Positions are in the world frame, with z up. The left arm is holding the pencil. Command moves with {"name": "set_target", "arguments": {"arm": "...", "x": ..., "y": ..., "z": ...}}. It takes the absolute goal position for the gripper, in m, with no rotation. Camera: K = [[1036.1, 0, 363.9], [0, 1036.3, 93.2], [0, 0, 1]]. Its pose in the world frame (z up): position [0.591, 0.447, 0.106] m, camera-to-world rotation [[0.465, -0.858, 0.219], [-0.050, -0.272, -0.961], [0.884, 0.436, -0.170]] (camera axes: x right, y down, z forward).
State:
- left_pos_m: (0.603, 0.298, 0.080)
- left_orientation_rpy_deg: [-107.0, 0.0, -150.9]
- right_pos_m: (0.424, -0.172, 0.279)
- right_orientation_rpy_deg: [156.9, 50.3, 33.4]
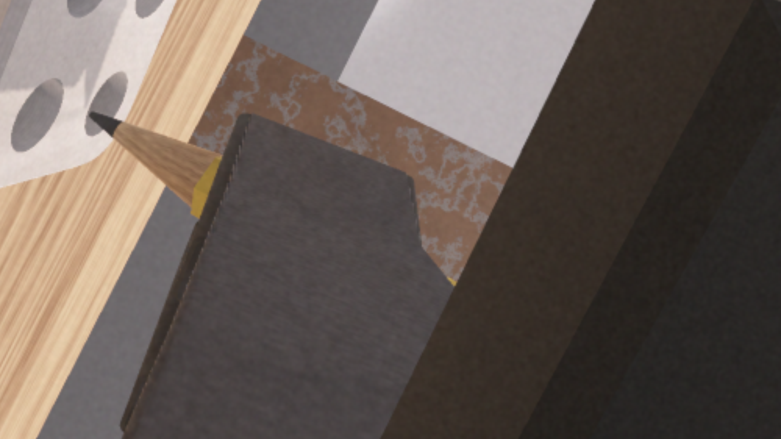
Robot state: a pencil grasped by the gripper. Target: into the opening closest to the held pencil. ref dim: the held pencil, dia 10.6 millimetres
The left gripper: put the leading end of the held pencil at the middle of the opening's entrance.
{"name": "set_target", "arguments": {"arm": "left", "x": 0.606, "y": 0.292, "z": 0.079}}
